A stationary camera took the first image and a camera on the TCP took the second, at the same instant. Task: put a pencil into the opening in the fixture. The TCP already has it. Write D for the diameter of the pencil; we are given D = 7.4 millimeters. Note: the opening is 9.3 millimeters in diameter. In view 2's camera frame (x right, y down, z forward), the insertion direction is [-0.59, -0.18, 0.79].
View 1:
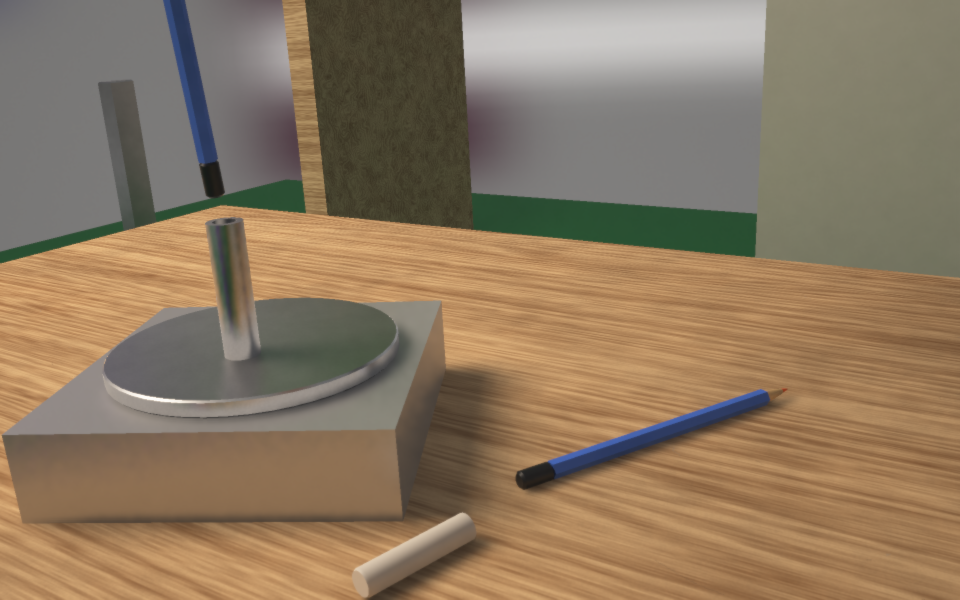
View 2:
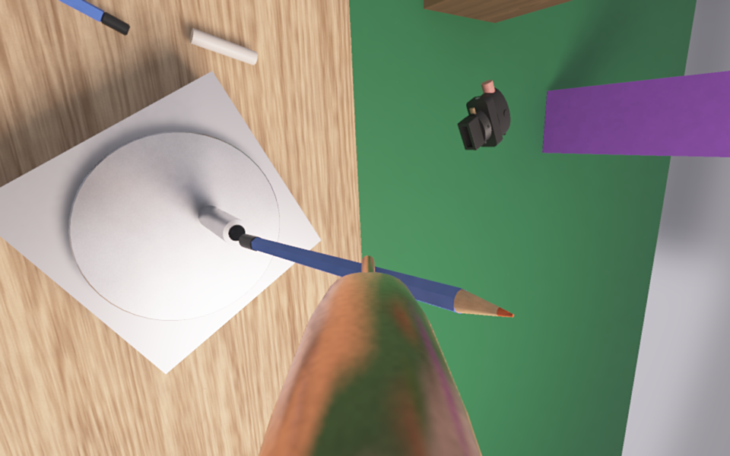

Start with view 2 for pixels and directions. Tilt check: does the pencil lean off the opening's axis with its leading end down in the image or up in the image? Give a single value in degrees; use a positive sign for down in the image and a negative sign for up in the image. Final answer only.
3.6
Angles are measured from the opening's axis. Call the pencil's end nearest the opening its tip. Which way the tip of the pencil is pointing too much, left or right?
It points too much to the left.
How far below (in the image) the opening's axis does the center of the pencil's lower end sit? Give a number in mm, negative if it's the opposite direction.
2.1
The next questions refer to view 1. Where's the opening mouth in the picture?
(224, 221)
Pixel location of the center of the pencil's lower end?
(215, 196)
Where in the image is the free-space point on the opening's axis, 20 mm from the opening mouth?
(217, 170)
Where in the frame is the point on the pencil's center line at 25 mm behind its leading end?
(202, 133)
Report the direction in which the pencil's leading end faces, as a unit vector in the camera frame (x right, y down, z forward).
[0.07, 0.90, 0.43]
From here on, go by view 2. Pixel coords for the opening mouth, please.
(237, 233)
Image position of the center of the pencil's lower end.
(244, 240)
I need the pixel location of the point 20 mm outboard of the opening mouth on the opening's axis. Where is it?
(249, 240)
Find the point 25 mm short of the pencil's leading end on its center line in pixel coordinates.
(268, 247)
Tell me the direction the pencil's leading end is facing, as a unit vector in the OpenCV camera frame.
[-0.69, -0.10, 0.72]
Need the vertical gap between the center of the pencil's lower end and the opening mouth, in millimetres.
10.1 mm
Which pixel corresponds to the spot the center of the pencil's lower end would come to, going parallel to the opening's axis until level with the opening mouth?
(238, 236)
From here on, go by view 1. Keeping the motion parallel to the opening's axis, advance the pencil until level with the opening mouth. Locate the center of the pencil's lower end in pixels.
(219, 221)
